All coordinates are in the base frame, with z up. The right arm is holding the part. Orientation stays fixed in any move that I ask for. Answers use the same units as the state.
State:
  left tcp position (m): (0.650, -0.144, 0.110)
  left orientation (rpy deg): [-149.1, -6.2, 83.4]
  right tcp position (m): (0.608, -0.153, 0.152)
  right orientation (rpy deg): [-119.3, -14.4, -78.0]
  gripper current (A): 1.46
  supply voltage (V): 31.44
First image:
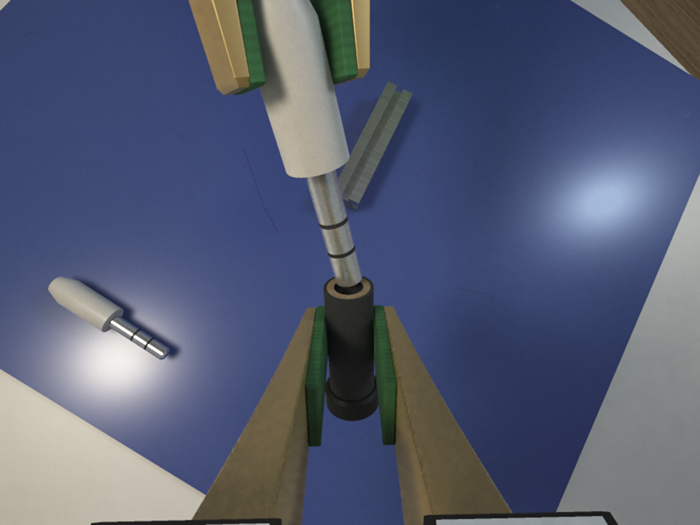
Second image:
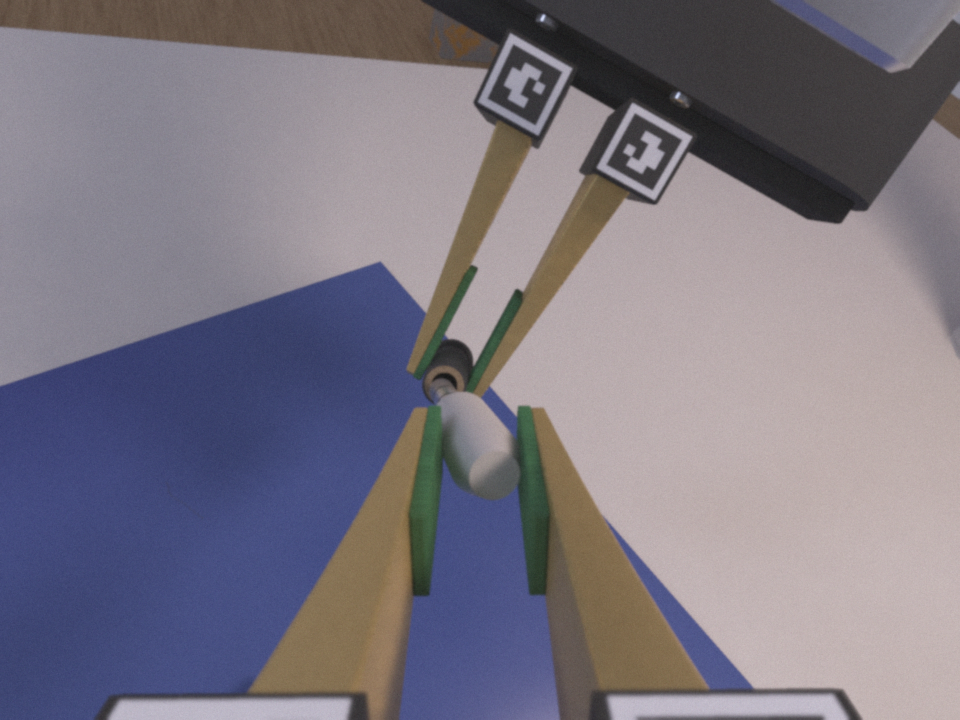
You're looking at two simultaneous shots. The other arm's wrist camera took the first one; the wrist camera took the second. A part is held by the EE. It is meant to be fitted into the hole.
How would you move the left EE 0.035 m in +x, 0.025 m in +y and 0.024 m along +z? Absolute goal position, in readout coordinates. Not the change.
(0.685, -0.119, 0.134)
